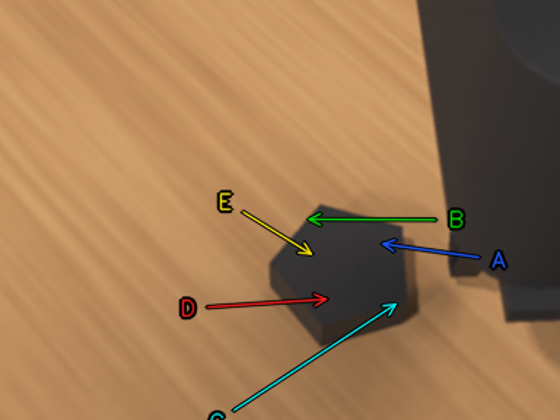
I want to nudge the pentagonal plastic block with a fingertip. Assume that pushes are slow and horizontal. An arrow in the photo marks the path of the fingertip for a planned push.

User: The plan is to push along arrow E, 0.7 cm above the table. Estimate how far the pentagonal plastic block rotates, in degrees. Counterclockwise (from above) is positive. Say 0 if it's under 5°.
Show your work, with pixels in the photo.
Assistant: The push goes from [243, 211] to [311, 253].
In the photo, it goes mostly right.
The center of mass is at [343, 274].
The push's line passes through the center of mass.
Pushing right, through the center of mass, slides it with almost no turn.
Answer: 0
